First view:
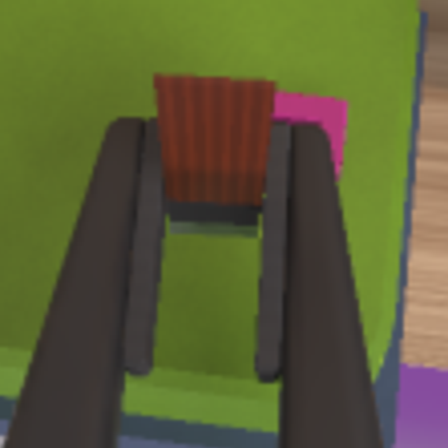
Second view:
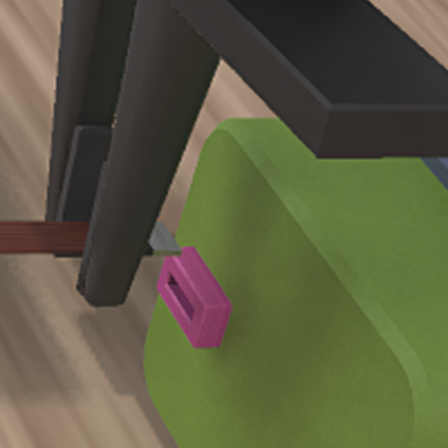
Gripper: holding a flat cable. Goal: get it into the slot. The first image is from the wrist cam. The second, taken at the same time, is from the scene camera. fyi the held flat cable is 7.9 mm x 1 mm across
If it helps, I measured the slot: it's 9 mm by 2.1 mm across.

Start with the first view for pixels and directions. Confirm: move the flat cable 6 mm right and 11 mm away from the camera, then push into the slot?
No. Swing the flat cable's tail end 3° left, pivoting on its tip. Turn it 5° clockwise, as seen from its tail end. Then make that move, and guide it straight in.
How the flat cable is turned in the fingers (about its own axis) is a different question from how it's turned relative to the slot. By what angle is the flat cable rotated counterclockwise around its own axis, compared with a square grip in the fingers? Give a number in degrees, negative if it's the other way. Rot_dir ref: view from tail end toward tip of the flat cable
0
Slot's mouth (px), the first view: [272, 124]
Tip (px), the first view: [214, 230]
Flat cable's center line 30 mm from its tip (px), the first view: [215, 119]
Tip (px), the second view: [171, 238]
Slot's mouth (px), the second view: [179, 297]
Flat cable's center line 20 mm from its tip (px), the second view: [29, 237]
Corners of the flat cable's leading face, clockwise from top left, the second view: [162, 221], [182, 250], [180, 256], [160, 227]
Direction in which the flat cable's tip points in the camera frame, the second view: [0.98, 0.01, 0.22]
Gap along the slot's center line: 6 mm
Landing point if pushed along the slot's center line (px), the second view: [211, 238]
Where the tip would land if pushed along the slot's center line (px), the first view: [217, 246]
